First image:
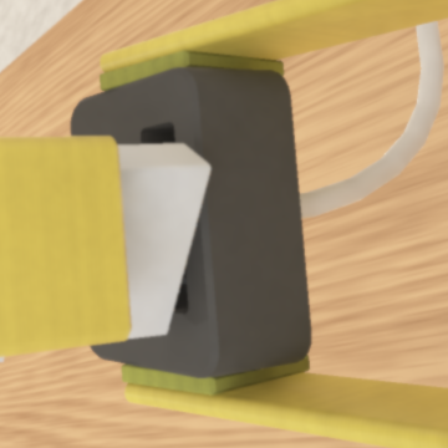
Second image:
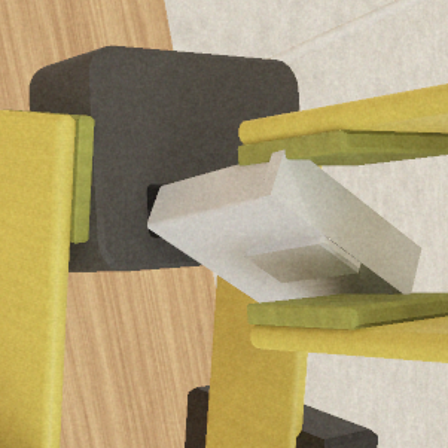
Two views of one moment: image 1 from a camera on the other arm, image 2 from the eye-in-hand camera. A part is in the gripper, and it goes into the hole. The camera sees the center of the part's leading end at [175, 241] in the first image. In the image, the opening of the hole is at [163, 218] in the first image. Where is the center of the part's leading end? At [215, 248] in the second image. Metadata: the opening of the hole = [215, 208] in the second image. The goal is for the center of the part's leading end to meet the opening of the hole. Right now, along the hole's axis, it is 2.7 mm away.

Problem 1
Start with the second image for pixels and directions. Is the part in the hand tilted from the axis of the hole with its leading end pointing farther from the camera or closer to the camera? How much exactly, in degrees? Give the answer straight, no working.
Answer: 0°
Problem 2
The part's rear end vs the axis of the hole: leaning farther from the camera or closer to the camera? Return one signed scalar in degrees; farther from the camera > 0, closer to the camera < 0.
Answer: 0
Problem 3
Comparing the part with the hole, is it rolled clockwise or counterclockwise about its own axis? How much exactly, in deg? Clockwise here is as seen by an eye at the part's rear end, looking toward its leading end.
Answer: 32° clockwise
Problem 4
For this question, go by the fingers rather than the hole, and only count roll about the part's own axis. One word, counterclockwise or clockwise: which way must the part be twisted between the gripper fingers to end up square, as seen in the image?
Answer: counterclockwise
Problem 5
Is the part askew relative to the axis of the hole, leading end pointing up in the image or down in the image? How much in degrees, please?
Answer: 6° down
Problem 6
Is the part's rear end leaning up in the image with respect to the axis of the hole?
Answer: Yes
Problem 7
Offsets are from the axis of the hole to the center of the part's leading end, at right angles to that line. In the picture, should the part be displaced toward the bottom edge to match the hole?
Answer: No
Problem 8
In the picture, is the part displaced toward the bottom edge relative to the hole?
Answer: Yes
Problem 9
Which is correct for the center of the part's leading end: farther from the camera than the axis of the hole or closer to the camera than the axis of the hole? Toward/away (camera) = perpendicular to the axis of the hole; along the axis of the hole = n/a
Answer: Closer
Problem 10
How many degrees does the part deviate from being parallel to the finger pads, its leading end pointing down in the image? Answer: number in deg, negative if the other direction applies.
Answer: 6
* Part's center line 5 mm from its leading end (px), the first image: [139, 244]
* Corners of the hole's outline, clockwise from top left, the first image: [139, 128], [173, 120], [189, 314], [154, 311]
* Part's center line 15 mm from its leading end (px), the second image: [293, 233]
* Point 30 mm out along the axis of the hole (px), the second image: [386, 193]
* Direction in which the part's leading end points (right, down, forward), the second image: [-0.57, 0.15, 0.81]
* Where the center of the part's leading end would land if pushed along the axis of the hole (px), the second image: [202, 249]
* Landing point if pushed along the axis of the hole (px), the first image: [193, 240]
